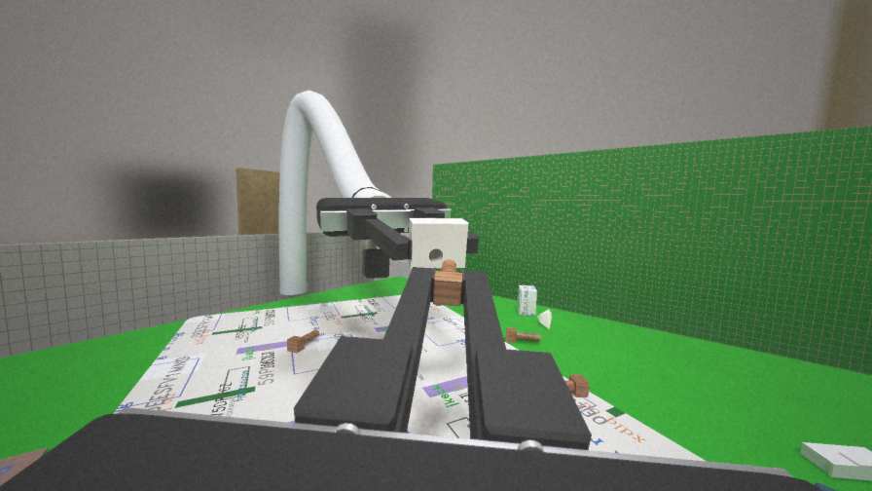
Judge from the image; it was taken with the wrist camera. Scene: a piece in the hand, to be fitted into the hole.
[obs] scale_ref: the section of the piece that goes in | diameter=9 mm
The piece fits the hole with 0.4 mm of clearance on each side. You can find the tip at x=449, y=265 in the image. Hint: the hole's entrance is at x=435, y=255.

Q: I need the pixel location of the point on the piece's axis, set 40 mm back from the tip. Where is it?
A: x=447, y=292
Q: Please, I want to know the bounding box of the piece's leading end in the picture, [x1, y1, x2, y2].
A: [442, 259, 456, 272]
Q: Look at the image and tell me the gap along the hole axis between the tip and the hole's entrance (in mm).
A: 22.1 mm
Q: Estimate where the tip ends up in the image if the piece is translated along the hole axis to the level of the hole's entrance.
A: x=441, y=255
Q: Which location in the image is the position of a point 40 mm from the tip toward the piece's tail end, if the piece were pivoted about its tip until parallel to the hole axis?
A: x=468, y=292
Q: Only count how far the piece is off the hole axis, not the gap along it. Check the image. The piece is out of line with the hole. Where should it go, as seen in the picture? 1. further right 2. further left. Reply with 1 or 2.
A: 2
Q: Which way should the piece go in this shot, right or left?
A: It should go left.
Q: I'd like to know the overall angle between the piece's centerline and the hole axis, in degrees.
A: 15 degrees
